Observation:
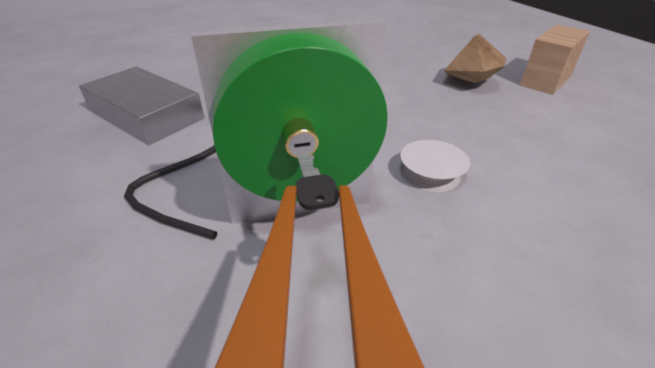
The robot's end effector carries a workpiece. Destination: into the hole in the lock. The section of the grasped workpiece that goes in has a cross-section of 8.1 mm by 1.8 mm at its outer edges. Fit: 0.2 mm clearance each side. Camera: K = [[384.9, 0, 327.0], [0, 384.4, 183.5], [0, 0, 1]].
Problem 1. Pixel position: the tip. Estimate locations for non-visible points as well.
[304, 152]
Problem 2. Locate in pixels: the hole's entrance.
[302, 144]
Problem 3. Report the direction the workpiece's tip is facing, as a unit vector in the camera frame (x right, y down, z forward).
[-0.24, -0.70, 0.67]
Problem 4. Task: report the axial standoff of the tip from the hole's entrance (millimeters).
6.8
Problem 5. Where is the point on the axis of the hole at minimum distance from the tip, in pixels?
[304, 152]
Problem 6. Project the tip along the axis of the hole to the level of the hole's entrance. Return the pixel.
[302, 144]
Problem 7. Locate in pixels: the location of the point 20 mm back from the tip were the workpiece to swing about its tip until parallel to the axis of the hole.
[312, 176]
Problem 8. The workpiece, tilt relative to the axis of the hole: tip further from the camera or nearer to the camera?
nearer
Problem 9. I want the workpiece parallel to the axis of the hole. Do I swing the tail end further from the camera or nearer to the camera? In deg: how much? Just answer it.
7° nearer
